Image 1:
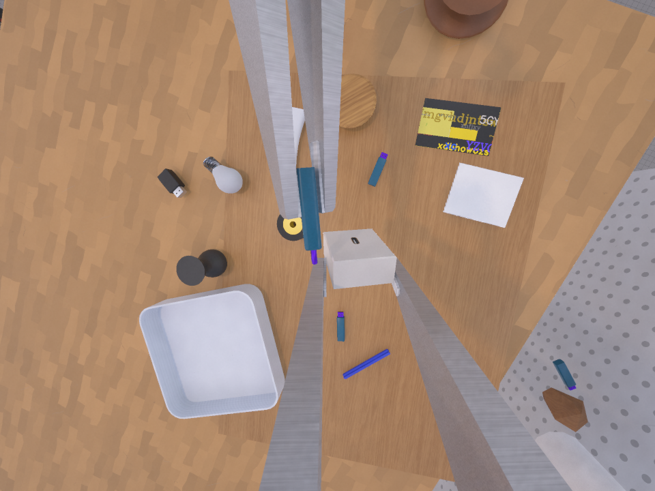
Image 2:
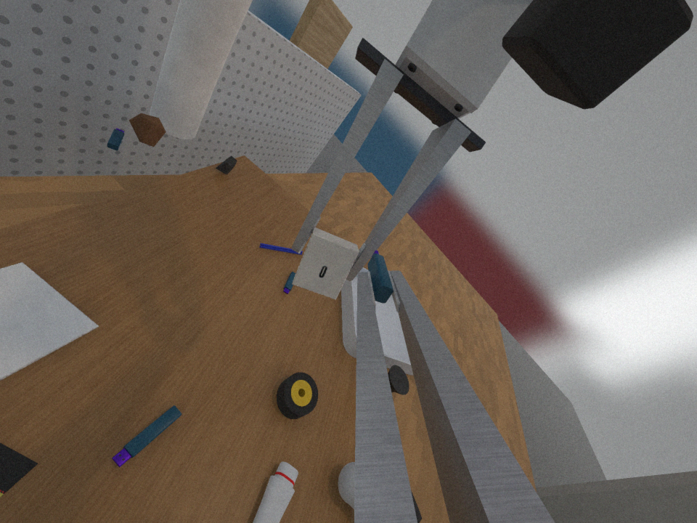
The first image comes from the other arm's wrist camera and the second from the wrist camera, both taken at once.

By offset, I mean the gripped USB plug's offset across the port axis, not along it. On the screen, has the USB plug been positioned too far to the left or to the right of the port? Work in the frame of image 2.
It has been positioned too far to the right.
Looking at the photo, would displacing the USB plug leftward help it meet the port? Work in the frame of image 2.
Yes
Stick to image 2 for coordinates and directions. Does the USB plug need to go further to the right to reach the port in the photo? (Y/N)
N
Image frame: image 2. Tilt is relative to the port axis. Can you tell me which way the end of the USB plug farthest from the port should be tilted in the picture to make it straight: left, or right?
Right
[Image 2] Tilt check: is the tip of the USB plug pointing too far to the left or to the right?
right
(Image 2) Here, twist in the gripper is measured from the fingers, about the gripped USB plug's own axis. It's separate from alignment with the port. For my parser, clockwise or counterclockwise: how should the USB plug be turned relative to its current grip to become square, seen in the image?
counterclockwise
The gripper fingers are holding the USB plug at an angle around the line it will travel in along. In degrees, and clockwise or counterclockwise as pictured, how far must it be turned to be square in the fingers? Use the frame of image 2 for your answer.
26.5 degrees, counterclockwise
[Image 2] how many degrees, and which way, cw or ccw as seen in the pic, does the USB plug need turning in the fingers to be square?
26.5° ccw
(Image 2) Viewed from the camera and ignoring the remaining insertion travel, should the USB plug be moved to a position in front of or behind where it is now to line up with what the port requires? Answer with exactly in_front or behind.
behind
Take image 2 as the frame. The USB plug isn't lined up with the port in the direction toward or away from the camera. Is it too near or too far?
Too near
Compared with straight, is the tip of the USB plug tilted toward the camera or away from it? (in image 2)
The tip is tilted 8.7° toward the camera.
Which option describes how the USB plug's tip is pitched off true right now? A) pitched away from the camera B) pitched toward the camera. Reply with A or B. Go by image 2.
B
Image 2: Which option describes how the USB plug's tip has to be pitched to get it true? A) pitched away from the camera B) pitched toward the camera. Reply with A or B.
A
